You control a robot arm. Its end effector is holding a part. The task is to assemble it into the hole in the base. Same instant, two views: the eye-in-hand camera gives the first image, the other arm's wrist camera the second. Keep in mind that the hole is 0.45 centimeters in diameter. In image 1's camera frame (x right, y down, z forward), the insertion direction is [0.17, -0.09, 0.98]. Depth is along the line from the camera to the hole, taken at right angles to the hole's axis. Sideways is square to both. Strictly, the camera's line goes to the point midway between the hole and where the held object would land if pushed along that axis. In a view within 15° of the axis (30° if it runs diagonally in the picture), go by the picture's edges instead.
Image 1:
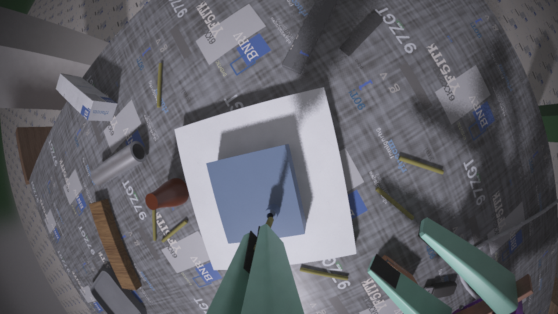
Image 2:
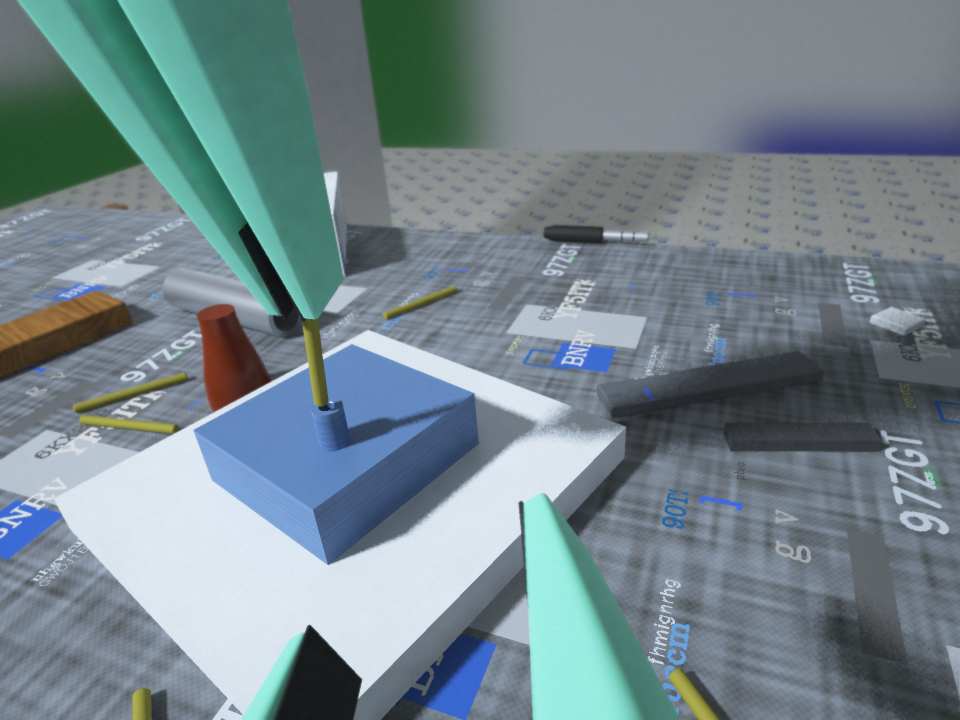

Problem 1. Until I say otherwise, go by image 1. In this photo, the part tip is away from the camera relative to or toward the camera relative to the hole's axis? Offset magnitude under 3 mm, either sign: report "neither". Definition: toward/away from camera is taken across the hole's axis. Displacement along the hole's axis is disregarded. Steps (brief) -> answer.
Image 1: tip at (270, 219), hole at (270, 215)
Image 2: tip at (321, 403), hole at (326, 406)
Let g be the gap along the axis, d the offset away from image 1's camera, and s the offset to the right in image 1
s ≈ 1.7 mm
In image 1 it looks 1.8 mm out along the axis: 0.39 g + 0.92 d - 0.01 s = 1.8
In image 2 it looks 1.2 mm out along the axis: 0.84 g + 0.1 d - 0.53 s = 1.2
Solving: g = 2.4 mm, d = 1.0 mm
Answer: neither
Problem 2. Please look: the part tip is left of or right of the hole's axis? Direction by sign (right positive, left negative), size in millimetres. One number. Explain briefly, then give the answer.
Tip at (270, 219), hole at (270, 215)
Gap along the axis ≈ 2.4 mm
Pushed straight in, it lands at (271, 218)
Its miss has a component of 2.4 px right
Scale that way ≈ 1.47 px/mm
Offset = 2.4 / 1.47 = 1.6 mm
Answer: 1.6
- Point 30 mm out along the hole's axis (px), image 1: (259, 233)
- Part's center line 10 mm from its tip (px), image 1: (268, 224)
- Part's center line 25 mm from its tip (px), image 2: (311, 328)
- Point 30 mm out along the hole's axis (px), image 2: (305, 315)
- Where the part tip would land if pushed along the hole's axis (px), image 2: (323, 409)
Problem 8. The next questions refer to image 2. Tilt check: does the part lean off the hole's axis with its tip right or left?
Left
